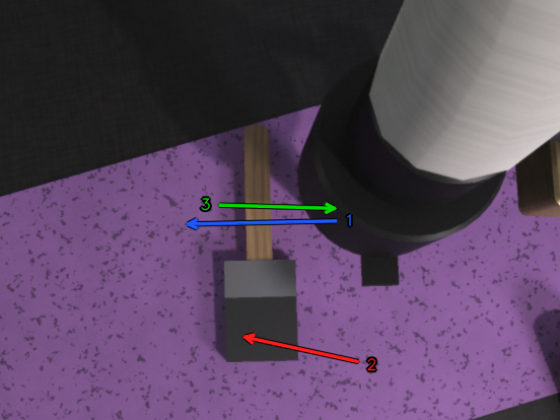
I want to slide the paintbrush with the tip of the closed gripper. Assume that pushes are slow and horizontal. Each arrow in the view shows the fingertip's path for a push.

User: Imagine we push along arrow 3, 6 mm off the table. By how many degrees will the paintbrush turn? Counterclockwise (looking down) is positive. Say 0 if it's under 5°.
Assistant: -44
